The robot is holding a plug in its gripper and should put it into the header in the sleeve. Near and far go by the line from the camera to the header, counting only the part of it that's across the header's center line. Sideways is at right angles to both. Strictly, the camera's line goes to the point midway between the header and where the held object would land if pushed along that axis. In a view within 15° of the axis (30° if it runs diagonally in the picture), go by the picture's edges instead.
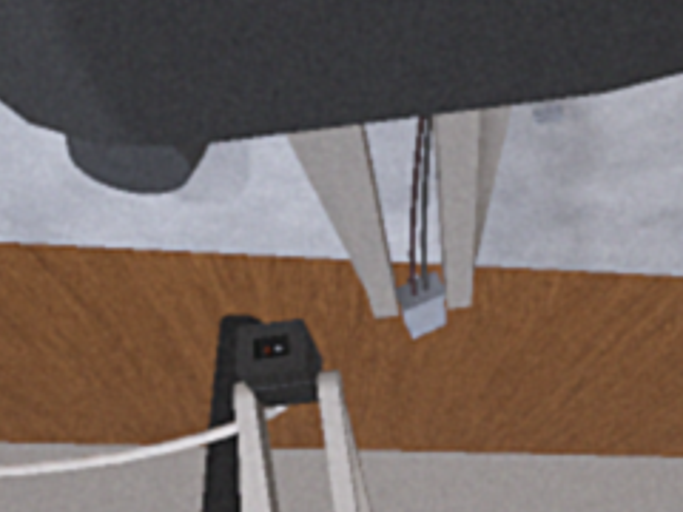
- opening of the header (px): [271, 347]
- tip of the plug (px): [425, 322]
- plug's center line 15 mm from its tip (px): [420, 295]
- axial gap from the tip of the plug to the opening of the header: 0.4 mm
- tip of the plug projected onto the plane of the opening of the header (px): [425, 322]
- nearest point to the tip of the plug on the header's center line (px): [270, 346]
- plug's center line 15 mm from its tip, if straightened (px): [421, 291]
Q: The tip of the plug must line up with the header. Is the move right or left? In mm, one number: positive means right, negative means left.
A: -34.0
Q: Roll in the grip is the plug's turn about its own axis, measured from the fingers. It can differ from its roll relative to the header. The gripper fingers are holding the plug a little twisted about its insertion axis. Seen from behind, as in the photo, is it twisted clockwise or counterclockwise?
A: Counterclockwise
